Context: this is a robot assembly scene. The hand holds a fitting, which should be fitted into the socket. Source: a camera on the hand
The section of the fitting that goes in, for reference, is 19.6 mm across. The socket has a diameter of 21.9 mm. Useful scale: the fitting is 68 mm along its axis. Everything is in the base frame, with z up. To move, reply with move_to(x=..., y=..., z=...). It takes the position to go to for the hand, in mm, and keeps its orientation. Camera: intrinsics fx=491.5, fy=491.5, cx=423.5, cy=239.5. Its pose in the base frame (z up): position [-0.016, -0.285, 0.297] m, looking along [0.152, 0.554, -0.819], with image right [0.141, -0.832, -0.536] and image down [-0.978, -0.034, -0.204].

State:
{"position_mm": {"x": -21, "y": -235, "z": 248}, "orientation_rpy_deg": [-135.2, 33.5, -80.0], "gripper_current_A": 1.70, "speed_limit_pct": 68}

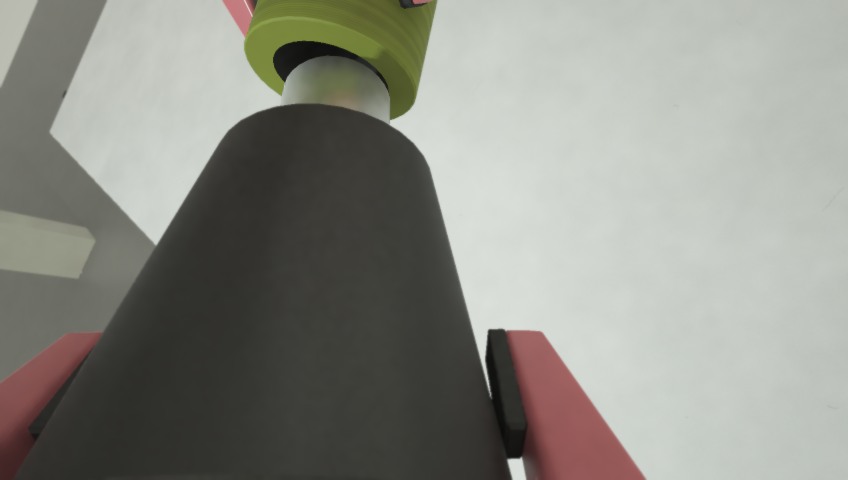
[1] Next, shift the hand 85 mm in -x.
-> move_to(x=-106, y=-235, z=248)
